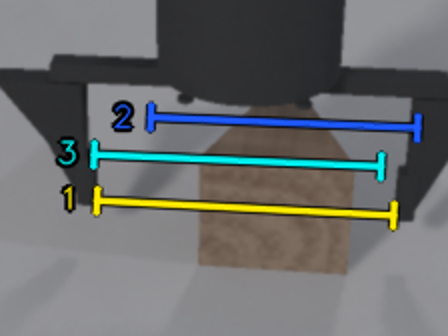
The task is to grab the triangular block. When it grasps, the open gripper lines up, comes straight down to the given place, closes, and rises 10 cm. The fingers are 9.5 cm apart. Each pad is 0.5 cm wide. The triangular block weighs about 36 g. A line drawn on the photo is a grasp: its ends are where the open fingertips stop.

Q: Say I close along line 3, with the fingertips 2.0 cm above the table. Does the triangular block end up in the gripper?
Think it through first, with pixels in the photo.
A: Open fingertips: (94, 154) and (381, 166)
Way in: clear.
The fingers overlap it by 1.9 cm from their tips.
Width at the pads: 2.2 cm
Once gripped, the pads press on it about 20° from head-on.
Weight: about 36 g
Center of mass: (278, 182), 1.3 cm horizontally from the middle of where it's gripped
The pads can hold that.
Answer: Yes
